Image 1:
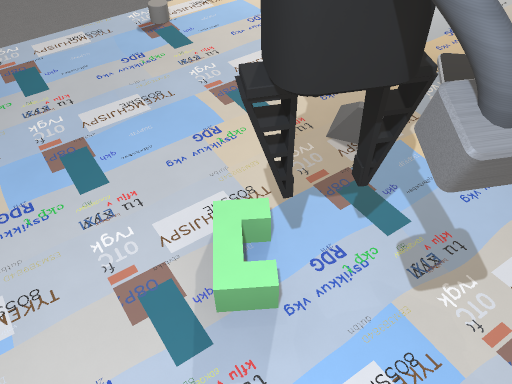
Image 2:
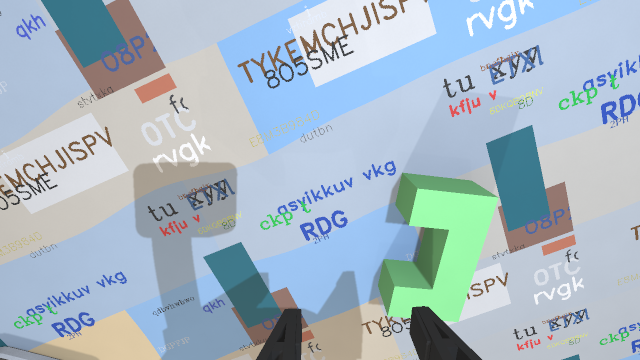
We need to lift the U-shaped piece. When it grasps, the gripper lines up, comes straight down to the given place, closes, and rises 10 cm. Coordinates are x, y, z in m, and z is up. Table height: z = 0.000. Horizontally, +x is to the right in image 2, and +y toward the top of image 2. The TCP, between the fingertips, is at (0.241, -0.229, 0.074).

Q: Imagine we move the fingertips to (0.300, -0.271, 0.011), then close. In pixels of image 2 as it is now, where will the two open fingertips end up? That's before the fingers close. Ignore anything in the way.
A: (400, 298) and (466, 297)

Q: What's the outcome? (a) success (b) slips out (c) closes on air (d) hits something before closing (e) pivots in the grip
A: d

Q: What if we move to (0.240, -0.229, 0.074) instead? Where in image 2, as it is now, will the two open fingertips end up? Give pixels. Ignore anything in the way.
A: (299, 321) and (407, 319)

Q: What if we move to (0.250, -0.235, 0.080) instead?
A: (324, 346) and (436, 343)

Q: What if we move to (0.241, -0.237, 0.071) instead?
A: (302, 331) and (406, 329)

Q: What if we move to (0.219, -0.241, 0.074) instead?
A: (245, 347) and (351, 345)
